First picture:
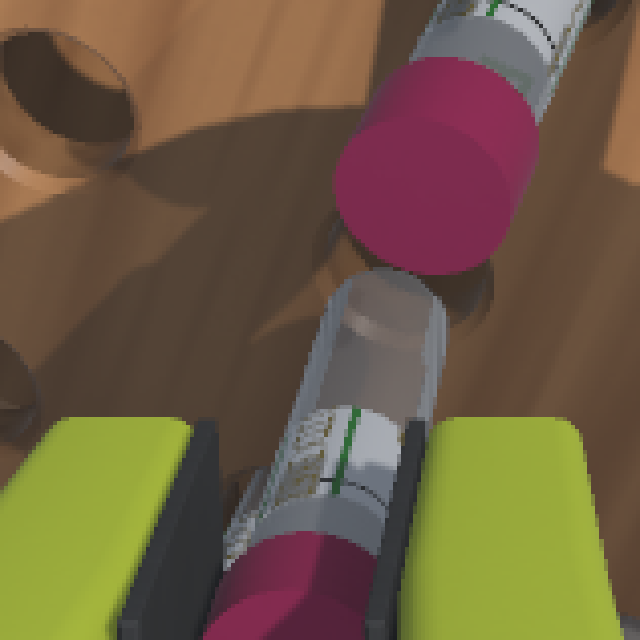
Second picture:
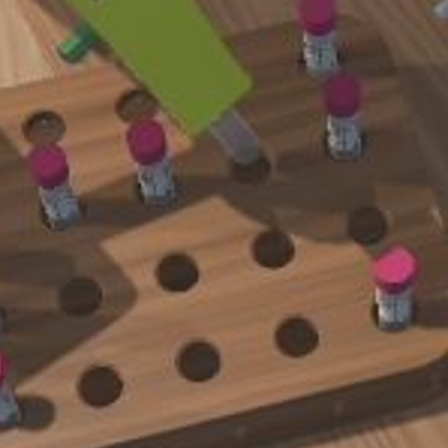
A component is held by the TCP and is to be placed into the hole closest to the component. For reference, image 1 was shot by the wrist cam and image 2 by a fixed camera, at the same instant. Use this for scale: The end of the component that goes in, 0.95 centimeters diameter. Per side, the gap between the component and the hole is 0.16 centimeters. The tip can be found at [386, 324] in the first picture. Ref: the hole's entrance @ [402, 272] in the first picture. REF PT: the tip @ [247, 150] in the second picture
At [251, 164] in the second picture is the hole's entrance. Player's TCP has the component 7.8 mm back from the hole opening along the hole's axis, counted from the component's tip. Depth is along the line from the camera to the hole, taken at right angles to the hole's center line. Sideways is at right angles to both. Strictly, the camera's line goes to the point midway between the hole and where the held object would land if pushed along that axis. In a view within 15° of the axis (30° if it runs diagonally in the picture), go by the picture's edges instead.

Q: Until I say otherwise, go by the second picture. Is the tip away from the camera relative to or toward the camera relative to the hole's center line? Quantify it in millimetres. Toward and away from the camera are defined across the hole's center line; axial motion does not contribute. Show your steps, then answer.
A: The second picture: tip at [247, 150], hole at [251, 164]
The first picture: tip at [386, 324], hole at [402, 272]
Let g be the gap along the axis, d the offset away from the second picture's camera, and s the offset to the right in the second picture
s ≈ -0.6 mm
In the second picture it looks 4.2 mm out along the axis: 0.47 g + 0.88 d = 4.2
In the first picture it looks 4.1 mm out along the axis: 0.58 g + 0.06 d + 0.81 s = 4.1
Solving: g = 7.8 mm, d = 0.6 mm
Final answer: Away, 0.6 mm

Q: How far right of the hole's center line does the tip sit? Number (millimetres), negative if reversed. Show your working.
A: Tip at [247, 150], hole at [251, 164]
Gap along the axis ≈ 7.8 mm
Pushed straight in, it lands at [249, 162]
Its miss has a component of 2.0 px left
Scale that way ≈ 3.25 px/mm
Offset = 2.0 / 3.25 = 0.6 mm
Final answer: -0.6

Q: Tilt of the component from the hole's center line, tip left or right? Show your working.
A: Tip at [247, 150]
20 mm back along its center line: [223, 121]
If it were straight, that would be at [242, 119]
The difference has a component of 19.6 px left
At about 3.37 px/mm, that's 19.6 / 3.37 = 5.8 mm
Its back end leans asin(5.8 / 20) = 17° that way, so its tip points right
Final answer: Right

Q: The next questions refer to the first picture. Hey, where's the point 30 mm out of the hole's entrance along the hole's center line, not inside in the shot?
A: [293, 500]

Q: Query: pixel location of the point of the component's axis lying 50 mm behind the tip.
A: [312, 610]

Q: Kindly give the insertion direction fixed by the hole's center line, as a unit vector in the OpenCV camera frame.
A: [0.18, -0.55, 0.81]

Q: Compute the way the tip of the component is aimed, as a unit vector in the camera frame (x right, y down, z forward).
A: [0.00, -0.35, 0.94]

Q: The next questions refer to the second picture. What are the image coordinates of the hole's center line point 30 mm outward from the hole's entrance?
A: [244, 117]

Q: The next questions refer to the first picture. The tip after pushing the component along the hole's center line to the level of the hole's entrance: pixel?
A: [412, 270]
